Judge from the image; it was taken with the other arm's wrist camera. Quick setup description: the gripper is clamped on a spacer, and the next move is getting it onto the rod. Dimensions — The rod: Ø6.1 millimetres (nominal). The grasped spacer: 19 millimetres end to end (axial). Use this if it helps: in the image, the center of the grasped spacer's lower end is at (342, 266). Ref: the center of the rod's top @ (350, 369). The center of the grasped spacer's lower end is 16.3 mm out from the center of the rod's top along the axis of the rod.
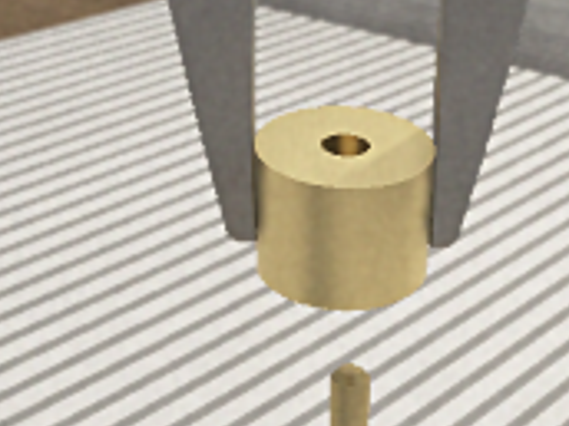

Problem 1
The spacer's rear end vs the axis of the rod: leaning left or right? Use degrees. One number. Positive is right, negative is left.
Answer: 0.3
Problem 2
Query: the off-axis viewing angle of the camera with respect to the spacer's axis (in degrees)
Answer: 59.1°
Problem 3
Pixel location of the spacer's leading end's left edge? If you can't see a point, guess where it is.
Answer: (256, 263)
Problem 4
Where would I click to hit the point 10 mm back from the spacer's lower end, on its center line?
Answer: (343, 204)
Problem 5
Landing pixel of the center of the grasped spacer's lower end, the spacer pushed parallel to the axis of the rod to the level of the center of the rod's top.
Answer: (339, 367)
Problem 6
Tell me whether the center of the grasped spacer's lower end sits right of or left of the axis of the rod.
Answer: Left
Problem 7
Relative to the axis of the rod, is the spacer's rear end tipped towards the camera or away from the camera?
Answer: Towards
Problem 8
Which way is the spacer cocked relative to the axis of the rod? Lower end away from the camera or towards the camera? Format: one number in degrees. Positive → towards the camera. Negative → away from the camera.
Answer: -7.3
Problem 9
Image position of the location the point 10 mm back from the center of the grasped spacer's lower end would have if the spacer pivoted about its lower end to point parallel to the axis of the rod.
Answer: (343, 200)
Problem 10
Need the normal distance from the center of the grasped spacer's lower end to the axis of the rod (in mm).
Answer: 1.7 mm
